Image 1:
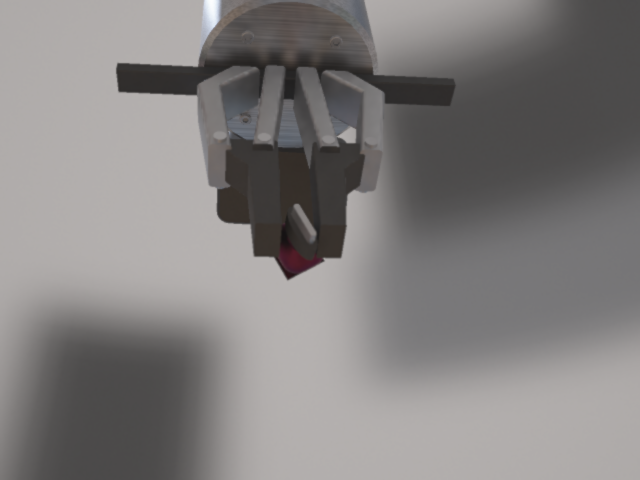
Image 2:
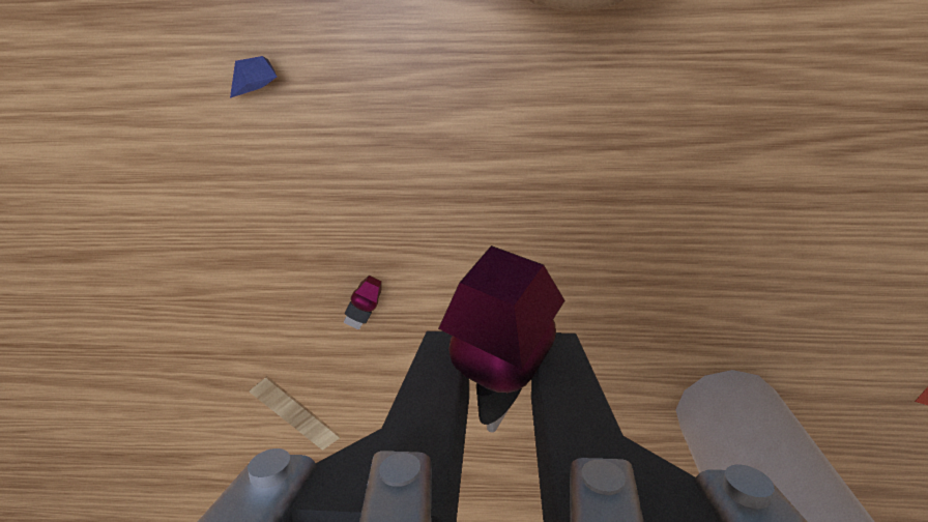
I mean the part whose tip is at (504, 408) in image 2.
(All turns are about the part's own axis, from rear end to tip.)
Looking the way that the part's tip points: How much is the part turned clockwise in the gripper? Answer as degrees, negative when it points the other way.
29
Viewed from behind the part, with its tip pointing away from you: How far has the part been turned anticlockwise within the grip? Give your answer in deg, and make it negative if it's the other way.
-29
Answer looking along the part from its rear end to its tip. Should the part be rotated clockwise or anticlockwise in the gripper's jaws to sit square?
Anticlockwise
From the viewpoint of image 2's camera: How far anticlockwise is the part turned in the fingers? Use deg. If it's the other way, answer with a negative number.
-29
